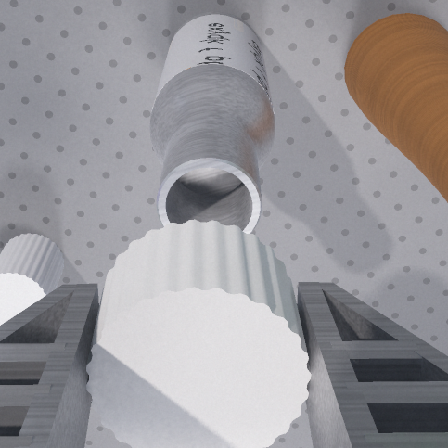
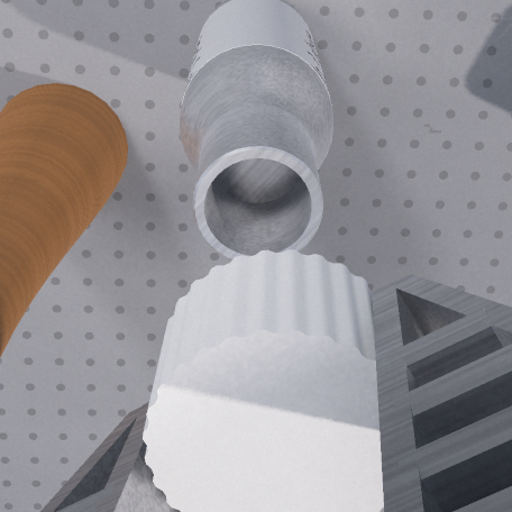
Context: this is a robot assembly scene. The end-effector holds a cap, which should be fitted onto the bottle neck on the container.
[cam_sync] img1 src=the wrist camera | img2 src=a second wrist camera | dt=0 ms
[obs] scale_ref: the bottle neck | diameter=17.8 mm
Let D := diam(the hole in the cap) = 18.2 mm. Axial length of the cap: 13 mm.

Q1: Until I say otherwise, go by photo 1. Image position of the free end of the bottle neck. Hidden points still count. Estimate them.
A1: (209, 206)
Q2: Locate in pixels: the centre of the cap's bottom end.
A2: (198, 303)
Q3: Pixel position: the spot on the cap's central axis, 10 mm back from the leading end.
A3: (198, 361)
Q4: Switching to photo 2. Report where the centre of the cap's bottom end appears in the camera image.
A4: (280, 352)
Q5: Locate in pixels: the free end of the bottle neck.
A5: (258, 208)
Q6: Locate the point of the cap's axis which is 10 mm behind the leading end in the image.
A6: (280, 421)
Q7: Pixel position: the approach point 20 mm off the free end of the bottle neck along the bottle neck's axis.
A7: (259, 285)
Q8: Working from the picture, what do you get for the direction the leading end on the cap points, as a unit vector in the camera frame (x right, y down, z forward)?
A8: [-0.01, -0.34, 0.94]
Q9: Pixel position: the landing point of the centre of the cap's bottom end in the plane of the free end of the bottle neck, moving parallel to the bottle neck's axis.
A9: (273, 222)
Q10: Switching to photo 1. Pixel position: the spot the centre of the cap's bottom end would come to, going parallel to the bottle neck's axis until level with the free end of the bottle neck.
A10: (204, 191)
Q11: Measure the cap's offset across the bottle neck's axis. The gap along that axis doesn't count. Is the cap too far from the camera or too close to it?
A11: Too close to the camera, by 2.9 mm.
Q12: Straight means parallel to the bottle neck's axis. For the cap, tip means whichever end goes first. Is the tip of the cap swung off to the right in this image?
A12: No.
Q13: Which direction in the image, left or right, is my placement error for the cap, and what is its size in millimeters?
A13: Left, 0.8 mm
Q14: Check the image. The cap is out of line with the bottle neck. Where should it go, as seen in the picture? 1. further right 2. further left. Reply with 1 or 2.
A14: 1
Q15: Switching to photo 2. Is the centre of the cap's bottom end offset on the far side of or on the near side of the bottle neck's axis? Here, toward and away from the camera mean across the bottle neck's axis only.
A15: Far side
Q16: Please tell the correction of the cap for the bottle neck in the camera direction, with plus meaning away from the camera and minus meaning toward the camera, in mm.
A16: -2.3 mm
